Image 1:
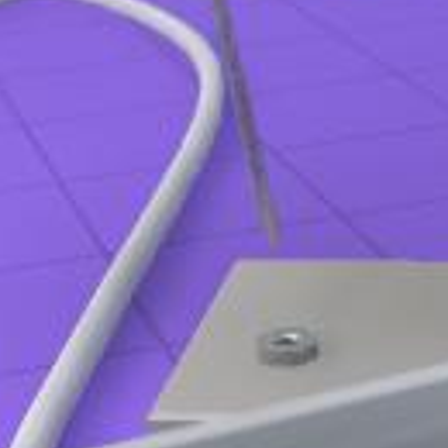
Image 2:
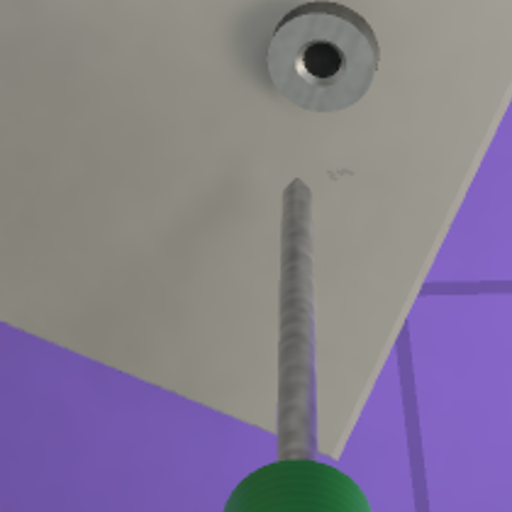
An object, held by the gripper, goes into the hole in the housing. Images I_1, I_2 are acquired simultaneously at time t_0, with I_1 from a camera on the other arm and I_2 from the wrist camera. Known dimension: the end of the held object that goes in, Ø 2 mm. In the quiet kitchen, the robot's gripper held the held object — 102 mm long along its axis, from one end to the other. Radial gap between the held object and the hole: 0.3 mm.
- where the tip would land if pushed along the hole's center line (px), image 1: (281, 328)
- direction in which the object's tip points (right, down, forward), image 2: [0.00, -0.30, 0.95]
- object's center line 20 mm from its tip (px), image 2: (297, 320)
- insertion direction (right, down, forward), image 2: [0.16, -0.39, 0.91]
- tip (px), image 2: (297, 179)
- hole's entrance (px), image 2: (320, 63)
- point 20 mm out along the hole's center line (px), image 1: (275, 181)
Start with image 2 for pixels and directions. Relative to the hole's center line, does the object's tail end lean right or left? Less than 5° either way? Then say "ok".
right
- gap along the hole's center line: 10.6 mm
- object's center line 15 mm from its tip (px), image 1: (249, 135)
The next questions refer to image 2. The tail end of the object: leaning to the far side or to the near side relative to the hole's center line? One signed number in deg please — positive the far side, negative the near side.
-8
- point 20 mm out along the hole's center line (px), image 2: (271, 202)
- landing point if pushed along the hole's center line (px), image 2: (321, 107)
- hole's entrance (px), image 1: (286, 339)
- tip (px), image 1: (275, 247)
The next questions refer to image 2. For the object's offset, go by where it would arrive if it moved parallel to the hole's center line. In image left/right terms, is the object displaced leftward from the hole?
No
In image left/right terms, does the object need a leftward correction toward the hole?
Yes
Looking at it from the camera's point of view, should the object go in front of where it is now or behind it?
front
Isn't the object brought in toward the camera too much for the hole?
No
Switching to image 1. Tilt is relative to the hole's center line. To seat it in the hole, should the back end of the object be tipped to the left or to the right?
right
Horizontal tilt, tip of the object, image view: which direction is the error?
Right
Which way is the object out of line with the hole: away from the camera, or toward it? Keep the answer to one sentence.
It is out of line away from the camera.
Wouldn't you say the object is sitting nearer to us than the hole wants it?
No
